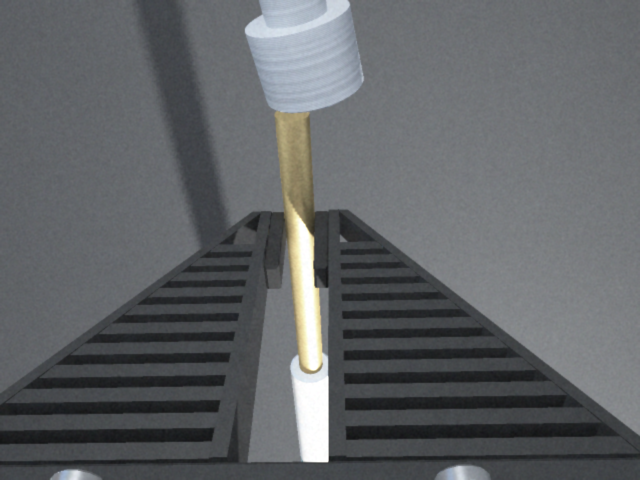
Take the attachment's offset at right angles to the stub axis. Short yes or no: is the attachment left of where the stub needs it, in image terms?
No
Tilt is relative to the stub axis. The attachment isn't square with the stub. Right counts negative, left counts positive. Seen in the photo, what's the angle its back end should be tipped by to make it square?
-11.1°
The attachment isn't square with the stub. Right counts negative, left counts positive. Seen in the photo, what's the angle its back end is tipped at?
11.1°
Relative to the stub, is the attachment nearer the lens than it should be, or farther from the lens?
Farther
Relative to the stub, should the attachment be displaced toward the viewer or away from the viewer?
Toward the viewer
